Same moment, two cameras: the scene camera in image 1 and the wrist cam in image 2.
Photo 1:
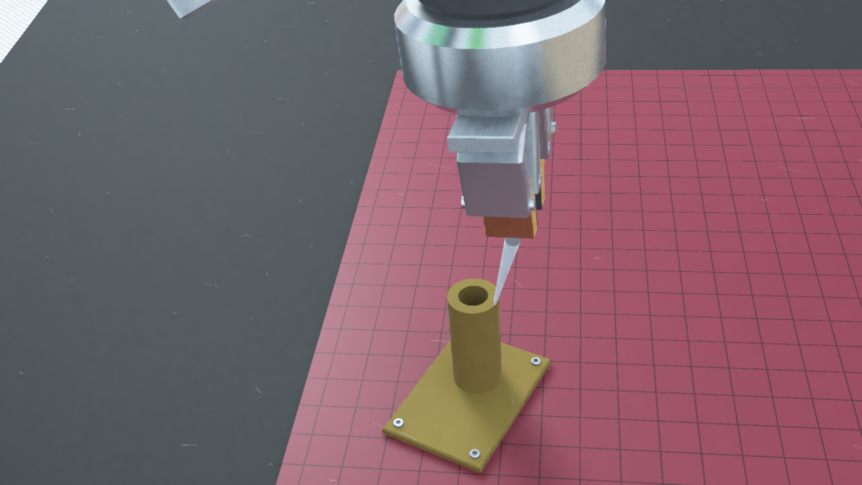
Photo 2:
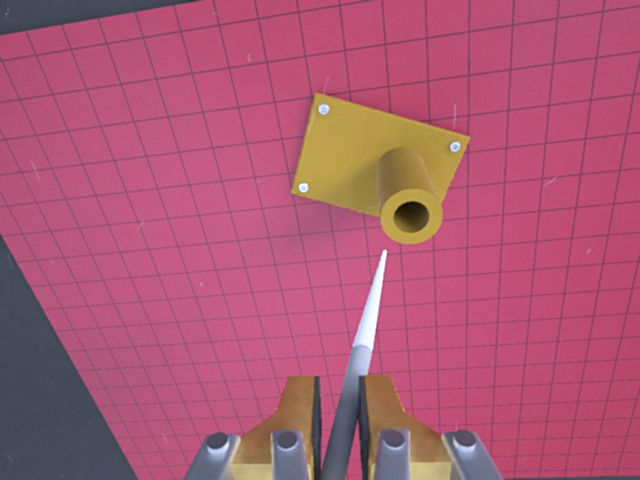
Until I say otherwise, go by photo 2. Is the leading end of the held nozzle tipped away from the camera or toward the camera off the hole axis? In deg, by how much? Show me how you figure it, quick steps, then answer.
Leading end at [384, 251]
50 mm back along its center line: [358, 365]
If it were straight, that would be at [393, 343]
The difference has a component of 24.3 px away from the camera
At about 2.66 px/mm, that's 24.3 / 2.66 = 9.1 mm
Its tail end leans asin(9.1 / 50) = 10° that way, so its leading end points toward the camera
=> Toward, 10 deg

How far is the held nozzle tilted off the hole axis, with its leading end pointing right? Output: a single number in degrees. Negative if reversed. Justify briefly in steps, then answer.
Leading end at [384, 251]
50 mm back along its center line: [358, 365]
If it were straight, that would be at [393, 343]
The difference has a component of 40.9 px left
At about 3.5 px/mm, that's 40.9 / 3.5 = 11.7 mm
Its tail end leans asin(11.7 / 50) = 14° that way, so its leading end points right
=> 14

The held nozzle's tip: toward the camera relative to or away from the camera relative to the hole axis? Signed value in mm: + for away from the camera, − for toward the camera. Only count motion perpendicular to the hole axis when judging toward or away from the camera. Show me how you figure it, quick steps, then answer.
Photo 2: leading end at [384, 251], hole at [411, 217]
Photo 1: leading end at [494, 303], hole at [473, 295]
Let g be the gap along the axis, d the offset away from photo 2's camera, and s the offset to the right in photo 2
s ≈ -11.8 mm
In photo 2 it looks 10.2 mm out along the axis: 0.45 g + 0.89 d + 0.07 s = 10.2
In photo 1 it looks -4.0 mm out along the axis: 0.74 g - 0.03 d + 0.67 s = -4.0
Solving: g = 5.7 mm, d = 9.5 mm
=> 9.5

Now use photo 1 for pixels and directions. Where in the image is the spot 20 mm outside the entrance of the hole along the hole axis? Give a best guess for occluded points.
[471, 260]

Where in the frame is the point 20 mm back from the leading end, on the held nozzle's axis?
[502, 277]

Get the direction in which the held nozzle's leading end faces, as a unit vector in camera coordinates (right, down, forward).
[-0.11, 0.60, 0.79]

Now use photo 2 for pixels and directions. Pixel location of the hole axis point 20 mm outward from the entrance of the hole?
[417, 243]

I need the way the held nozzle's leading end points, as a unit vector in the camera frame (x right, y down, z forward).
[0.25, -0.65, 0.71]

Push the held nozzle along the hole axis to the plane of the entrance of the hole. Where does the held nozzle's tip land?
[383, 244]

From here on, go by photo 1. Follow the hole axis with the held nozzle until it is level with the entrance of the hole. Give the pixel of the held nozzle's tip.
[494, 313]

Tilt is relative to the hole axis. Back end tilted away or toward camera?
toward
